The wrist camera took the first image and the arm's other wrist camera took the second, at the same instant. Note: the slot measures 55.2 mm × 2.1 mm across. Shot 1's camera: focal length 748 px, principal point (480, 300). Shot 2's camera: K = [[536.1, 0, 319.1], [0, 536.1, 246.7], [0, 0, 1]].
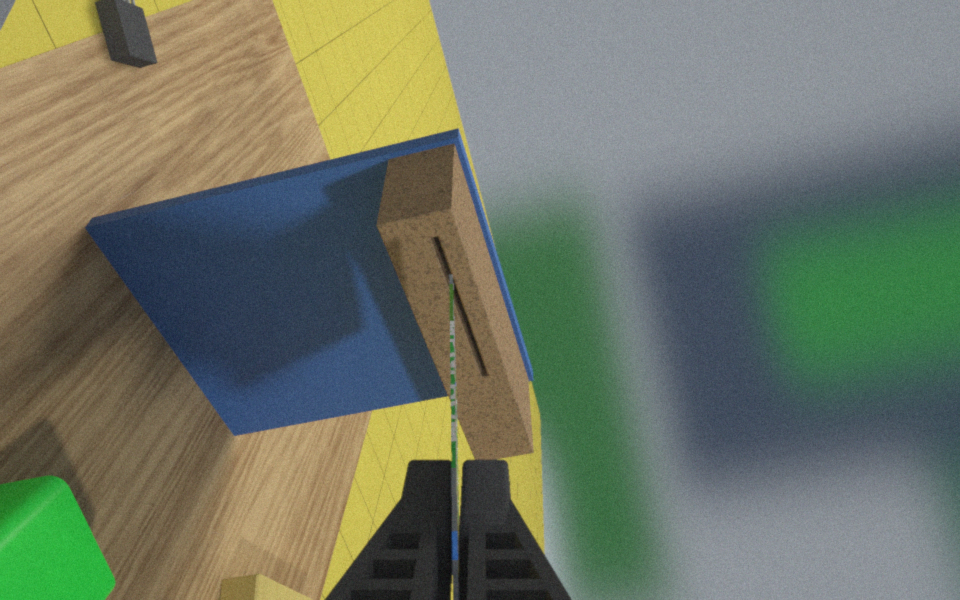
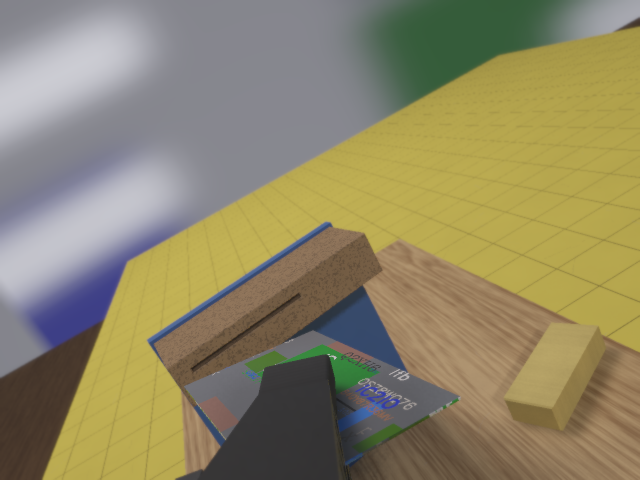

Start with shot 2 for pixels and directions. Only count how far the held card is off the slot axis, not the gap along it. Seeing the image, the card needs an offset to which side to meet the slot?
The right
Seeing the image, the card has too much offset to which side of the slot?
The left
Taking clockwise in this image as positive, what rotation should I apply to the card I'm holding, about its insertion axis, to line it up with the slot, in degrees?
-15°
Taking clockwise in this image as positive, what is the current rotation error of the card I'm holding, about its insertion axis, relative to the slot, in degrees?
+15°
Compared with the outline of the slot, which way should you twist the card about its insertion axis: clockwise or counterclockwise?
Twist it counterclockwise.
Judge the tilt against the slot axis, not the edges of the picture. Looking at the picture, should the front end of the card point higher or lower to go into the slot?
higher
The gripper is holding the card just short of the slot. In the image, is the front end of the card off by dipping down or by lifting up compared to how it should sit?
down
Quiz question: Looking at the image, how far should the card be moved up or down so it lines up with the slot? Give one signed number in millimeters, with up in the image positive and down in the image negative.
+3.3 mm
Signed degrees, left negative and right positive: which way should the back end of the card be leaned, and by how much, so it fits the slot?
-2°
